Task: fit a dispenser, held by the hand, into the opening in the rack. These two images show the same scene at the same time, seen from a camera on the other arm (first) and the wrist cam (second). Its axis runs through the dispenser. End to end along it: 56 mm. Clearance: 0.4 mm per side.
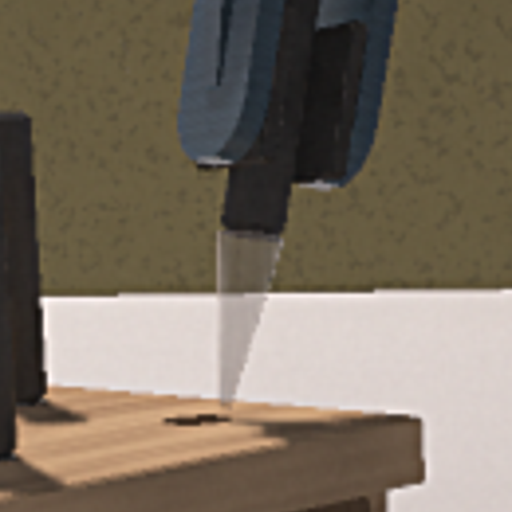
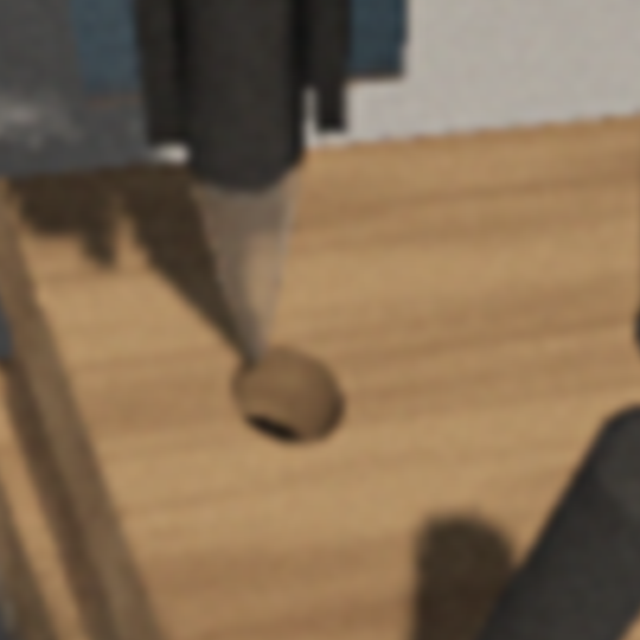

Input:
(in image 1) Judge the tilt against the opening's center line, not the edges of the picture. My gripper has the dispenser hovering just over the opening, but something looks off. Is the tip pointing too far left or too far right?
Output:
Too far left.

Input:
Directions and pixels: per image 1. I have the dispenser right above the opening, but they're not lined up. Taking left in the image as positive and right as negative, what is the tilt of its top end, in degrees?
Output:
-12°

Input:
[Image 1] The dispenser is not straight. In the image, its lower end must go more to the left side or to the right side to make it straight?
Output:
right

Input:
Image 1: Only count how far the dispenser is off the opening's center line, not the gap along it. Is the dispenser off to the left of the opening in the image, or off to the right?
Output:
It's off to the right.

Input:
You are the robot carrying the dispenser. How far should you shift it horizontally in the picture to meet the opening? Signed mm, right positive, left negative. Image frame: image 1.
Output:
-3.1 mm

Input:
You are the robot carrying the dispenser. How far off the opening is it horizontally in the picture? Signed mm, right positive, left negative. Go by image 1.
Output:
+3.1 mm

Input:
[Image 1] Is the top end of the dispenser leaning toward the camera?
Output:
No
